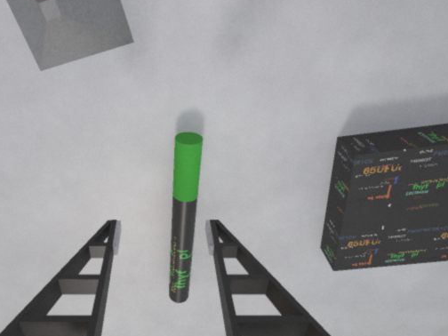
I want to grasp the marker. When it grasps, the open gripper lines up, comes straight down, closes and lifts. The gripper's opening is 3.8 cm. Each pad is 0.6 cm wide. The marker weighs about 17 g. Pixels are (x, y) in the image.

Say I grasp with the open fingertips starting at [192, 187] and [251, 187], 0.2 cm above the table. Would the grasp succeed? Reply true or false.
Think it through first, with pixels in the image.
Way in: a finger hits the marker at [186, 197].
Answer: false
